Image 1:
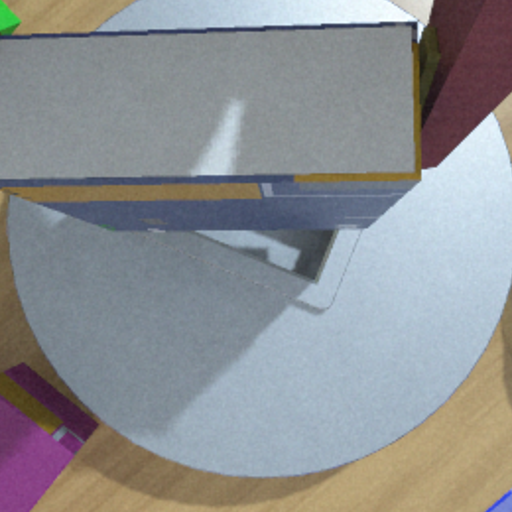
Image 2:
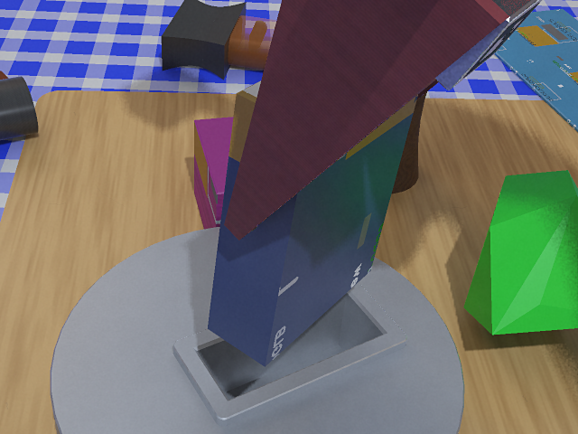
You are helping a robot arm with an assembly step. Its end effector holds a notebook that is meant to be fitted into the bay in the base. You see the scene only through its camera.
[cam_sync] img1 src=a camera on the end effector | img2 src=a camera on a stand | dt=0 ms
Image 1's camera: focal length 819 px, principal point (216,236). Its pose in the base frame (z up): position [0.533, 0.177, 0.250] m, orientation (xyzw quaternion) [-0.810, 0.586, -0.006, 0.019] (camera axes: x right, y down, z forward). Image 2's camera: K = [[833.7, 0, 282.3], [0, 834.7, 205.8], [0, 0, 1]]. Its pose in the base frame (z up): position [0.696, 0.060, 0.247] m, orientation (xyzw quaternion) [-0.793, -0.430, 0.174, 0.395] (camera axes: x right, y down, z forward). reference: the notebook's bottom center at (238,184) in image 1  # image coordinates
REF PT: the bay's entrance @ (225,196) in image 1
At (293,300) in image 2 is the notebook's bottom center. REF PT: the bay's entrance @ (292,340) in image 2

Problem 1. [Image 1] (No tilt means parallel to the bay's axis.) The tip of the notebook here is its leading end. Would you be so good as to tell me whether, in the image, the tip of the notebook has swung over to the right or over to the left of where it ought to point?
It has swung 5° over to the right.
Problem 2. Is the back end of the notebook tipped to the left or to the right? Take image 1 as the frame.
left
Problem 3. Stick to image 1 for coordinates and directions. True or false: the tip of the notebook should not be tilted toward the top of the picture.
False
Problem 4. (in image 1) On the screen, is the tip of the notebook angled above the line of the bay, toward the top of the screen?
No
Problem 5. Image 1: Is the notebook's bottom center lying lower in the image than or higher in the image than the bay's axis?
higher
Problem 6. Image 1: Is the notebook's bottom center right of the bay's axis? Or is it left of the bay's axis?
right
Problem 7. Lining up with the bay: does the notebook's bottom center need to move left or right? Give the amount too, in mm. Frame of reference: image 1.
3 mm left
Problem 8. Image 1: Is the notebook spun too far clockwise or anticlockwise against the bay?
anticlockwise
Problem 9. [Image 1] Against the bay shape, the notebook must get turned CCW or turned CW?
CW
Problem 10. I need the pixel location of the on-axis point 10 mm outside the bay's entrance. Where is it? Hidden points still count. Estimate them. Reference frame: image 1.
(225,193)
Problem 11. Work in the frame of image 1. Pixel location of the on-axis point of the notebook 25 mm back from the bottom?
(230,168)
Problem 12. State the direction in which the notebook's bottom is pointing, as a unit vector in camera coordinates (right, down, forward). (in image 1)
[0.09, 0.07, 0.99]
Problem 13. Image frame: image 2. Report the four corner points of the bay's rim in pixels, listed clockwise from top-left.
(197,348), (347,290), (383,332), (229,397)
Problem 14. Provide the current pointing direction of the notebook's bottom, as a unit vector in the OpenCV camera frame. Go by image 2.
[-0.14, 0.80, 0.59]
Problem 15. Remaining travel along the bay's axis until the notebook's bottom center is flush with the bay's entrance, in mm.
22 mm
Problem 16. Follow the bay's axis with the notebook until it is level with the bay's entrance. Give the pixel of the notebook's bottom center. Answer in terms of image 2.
(288,347)
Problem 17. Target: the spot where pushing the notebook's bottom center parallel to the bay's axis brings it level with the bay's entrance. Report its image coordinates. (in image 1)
(237,193)
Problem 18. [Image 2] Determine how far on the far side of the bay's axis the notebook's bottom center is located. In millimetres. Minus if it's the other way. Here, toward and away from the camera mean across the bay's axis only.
-3
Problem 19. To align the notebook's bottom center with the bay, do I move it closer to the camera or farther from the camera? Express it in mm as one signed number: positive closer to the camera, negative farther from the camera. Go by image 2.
-3
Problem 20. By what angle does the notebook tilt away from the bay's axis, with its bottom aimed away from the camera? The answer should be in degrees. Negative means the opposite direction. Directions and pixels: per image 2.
-3
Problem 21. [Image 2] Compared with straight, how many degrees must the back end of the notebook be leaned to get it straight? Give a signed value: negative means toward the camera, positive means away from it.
-3°
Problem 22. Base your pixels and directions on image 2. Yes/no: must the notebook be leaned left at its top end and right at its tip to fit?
yes
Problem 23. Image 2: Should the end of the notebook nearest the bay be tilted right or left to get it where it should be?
right
